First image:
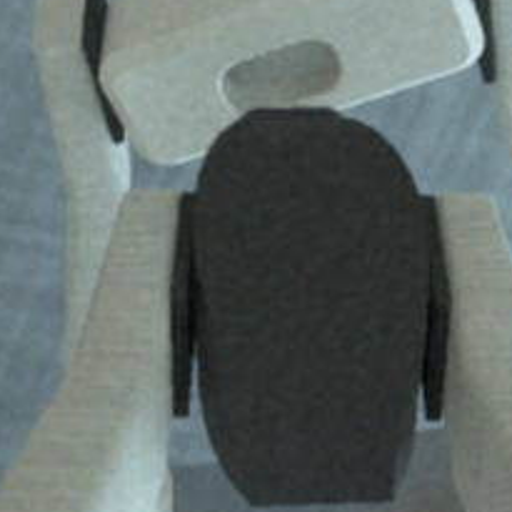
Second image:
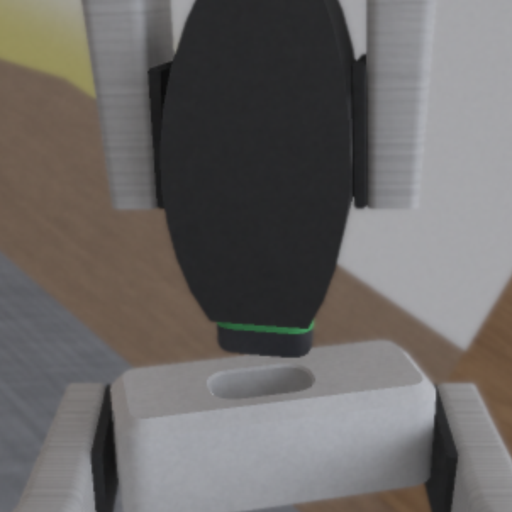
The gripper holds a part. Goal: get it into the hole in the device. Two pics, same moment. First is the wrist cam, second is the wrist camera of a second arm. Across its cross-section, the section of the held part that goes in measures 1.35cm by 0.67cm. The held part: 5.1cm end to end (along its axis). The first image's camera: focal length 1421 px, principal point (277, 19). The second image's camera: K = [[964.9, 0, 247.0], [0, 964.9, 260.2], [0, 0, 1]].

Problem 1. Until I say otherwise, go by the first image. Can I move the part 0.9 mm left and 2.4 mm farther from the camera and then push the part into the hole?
Not yet. That move goes the wrong way. Roll the part 22° counterclockwise, as seen from its rear end. Move the part 0.9 mm left and 2.4 mm closer to the camera. Then slide it straight in.
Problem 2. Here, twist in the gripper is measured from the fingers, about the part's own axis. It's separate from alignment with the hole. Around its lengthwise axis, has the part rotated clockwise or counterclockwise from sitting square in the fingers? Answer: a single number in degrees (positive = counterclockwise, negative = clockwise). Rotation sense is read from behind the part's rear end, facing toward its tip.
0
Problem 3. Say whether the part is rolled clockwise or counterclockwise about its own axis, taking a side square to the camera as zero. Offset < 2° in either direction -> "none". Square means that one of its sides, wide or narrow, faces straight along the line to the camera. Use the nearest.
clockwise
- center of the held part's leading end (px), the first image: (290, 128)
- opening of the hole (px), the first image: (280, 79)
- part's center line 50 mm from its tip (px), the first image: (323, 457)
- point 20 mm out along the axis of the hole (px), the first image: (286, 182)
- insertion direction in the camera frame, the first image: [-0.03, -0.54, 0.84]
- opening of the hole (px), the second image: (261, 380)
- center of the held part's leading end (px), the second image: (264, 345)
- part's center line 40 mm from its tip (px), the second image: (267, 60)
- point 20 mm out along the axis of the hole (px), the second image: (258, 253)
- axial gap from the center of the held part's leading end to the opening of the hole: 7.0 mm
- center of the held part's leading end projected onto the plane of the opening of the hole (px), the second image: (265, 389)
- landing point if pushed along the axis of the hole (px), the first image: (288, 95)
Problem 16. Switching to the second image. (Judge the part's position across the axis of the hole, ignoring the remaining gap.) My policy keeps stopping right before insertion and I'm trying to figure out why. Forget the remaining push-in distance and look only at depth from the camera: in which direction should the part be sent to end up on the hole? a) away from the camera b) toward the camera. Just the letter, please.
a
